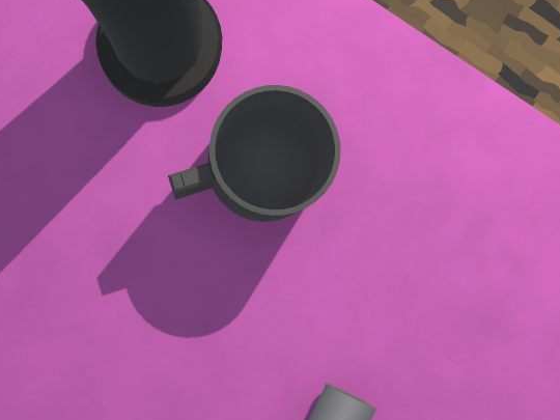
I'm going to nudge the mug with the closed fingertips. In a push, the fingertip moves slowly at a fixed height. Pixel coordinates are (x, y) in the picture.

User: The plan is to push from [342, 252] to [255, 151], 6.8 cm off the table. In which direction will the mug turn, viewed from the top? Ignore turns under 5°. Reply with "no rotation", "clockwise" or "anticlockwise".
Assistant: no rotation
